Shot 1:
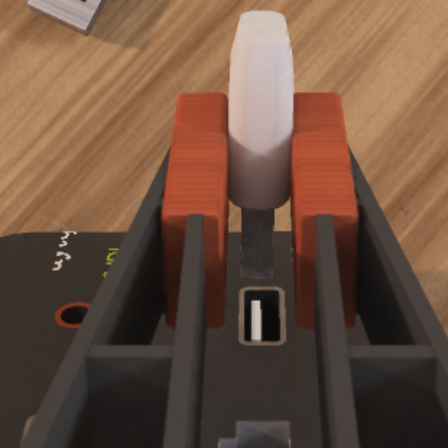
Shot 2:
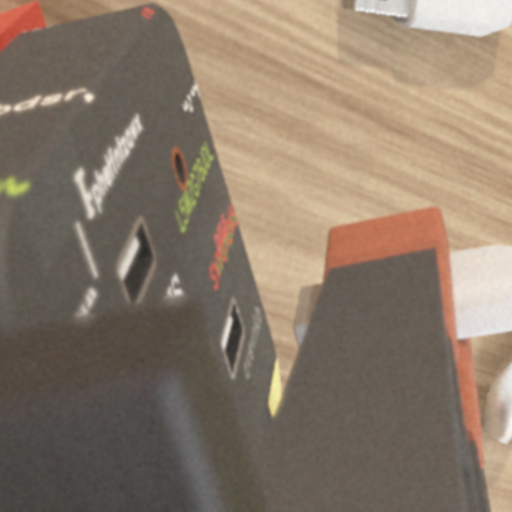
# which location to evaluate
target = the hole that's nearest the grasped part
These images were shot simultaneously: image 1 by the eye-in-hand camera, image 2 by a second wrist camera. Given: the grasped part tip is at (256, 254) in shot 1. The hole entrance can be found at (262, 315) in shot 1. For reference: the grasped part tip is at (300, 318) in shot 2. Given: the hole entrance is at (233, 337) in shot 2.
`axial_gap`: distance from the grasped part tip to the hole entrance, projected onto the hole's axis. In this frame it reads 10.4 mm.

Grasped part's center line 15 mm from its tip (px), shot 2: (400, 302)
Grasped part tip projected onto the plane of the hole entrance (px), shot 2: (231, 332)
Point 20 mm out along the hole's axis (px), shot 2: (365, 311)
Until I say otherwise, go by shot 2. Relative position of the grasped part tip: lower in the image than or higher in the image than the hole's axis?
Higher
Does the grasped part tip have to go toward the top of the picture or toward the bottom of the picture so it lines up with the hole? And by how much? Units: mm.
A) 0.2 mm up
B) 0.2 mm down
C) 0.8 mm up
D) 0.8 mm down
D
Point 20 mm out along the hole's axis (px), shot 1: (261, 197)
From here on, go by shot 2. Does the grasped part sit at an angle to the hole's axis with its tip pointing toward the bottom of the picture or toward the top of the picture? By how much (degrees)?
2° up
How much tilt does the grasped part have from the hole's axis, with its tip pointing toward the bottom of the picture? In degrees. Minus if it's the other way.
-2
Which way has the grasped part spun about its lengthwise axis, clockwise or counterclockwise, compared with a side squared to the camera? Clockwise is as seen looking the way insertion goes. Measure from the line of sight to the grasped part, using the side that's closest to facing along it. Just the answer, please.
Counterclockwise
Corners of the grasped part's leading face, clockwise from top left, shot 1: (241, 231), (271, 231), (272, 279), (240, 278)
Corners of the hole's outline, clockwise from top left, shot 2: (233, 300), (243, 330), (232, 375), (222, 344)
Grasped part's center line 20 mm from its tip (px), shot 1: (259, 132)
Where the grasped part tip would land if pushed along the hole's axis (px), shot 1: (256, 314)
